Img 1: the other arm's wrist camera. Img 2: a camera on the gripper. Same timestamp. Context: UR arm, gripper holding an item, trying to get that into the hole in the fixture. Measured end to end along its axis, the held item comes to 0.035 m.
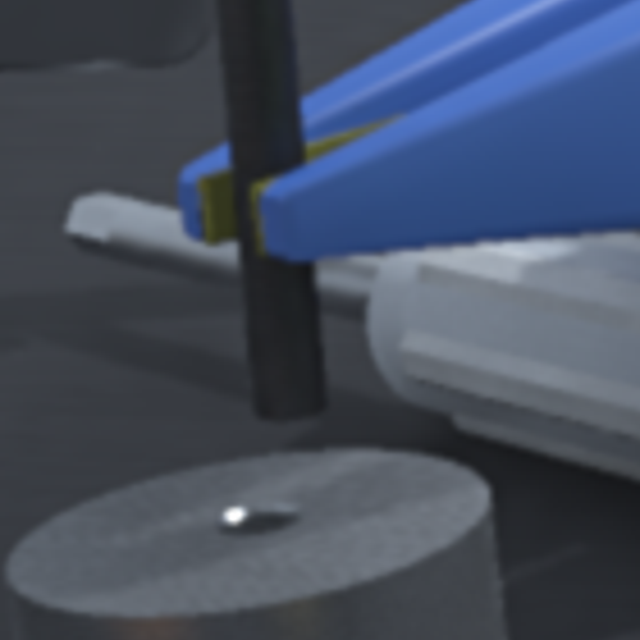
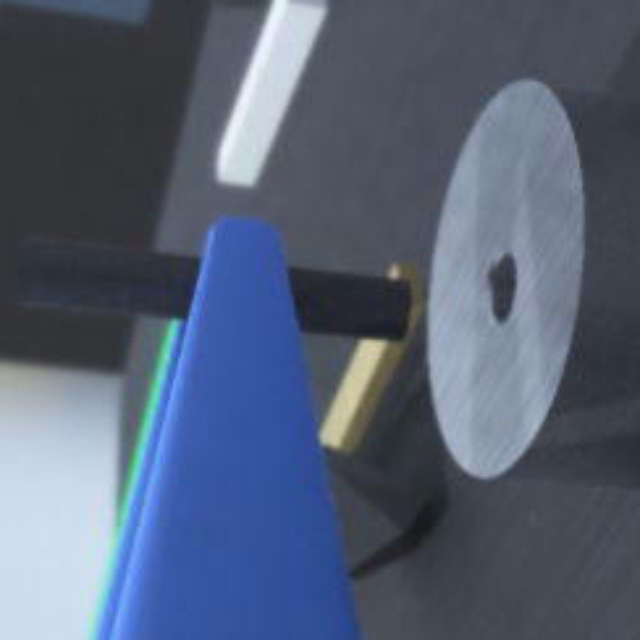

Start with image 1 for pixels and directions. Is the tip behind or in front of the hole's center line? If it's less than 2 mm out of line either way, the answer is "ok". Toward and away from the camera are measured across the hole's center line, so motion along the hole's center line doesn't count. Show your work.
Image 1: tip at [290, 407], hole at [259, 519]
Image 2: tip at [403, 311], hole at [500, 288]
Let g be the gap along the axis, d the offset away from image 1's camera, and s the offset to the right in image 1
s ≈ 3.5 mm
In image 1 it looks 8.1 mm out along the axis: 0.96 g + 0.29 d = 8.1
In image 2 it looks 8.7 mm out along the axis: 0.93 g - 0.37 d + 0.04 s = 8.7
Solving: g = 8.8 mm, d = -1.1 mm
So: ok

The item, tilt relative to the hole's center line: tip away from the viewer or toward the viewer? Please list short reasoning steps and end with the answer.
Tip at [290, 407]
30 mm back along its center line: [257, 37]
If it were straight, that would be at [245, 31]
The difference has a component of 5.7 px toward the viewer
At about 2.37 px/mm, that's 5.7 / 2.37 = 2.4 mm
Its rear end leans asin(2.4 / 30) = 5° that way, so its tip points away from the viewer
So: away

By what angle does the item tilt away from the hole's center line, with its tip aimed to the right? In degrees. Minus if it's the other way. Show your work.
Tip at [290, 407]
30 mm back along its center line: [257, 37]
If it were straight, that would be at [245, 31]
The difference has a component of 11.0 px to the right
At about 12.91 px/mm, that's 11.0 / 12.91 = 0.9 mm
Its rear end leans asin(0.9 / 30) = 2° that way, so its tip points to the left
So: -2

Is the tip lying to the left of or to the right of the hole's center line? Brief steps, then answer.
Tip at [290, 407], hole at [259, 519]
Gap along the axis ≈ 8.8 mm
Pushed straight in, it lands at [303, 517]
Its miss has a component of 44.2 px to the right
Scale that way ≈ 12.81 px/mm
Offset = 44.2 / 12.81 = 3.5 mm
So: right
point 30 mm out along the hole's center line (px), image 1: [214, 145]
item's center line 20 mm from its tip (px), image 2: [191, 288]
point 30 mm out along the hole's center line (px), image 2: [187, 247]
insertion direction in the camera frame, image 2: [0.96, 0.14, 0.24]
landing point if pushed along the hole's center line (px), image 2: [490, 321]
